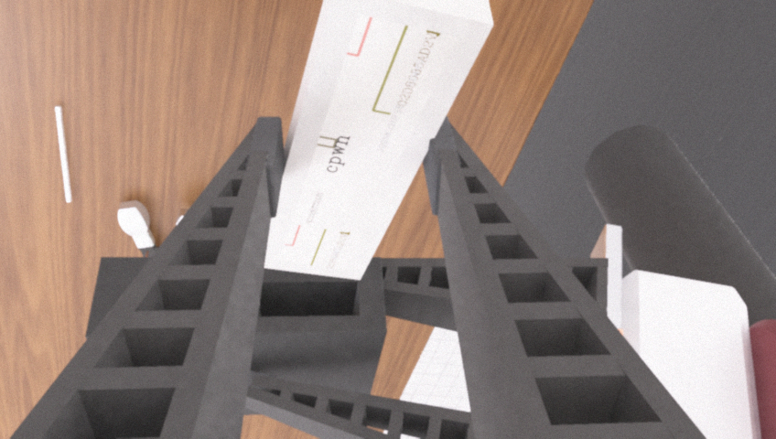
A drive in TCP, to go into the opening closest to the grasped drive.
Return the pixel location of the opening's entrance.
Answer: [308, 298]
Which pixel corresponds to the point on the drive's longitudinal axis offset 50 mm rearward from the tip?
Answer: [353, 146]
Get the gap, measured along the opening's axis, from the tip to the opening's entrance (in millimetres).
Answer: 16 mm
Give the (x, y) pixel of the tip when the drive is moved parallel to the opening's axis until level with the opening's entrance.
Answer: [308, 286]
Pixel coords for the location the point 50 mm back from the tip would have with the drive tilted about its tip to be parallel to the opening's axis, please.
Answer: [315, 144]
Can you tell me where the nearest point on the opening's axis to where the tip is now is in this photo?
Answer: [310, 271]
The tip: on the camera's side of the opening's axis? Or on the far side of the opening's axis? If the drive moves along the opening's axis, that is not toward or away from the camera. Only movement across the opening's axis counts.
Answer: far side
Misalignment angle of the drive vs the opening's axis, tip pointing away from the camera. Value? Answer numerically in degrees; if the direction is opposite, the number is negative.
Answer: -1.0
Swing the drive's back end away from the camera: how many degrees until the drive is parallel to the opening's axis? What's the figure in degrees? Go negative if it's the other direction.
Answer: -1.0
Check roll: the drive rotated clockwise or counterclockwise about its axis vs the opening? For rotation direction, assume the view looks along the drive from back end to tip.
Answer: clockwise
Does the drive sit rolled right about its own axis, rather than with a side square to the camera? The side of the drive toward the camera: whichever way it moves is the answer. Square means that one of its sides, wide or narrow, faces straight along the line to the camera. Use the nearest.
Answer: yes
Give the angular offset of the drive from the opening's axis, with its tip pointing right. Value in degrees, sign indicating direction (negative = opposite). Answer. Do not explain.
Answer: -10.3
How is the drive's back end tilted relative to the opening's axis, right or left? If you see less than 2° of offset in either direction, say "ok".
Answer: right
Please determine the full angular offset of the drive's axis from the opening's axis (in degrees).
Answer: 10.4°
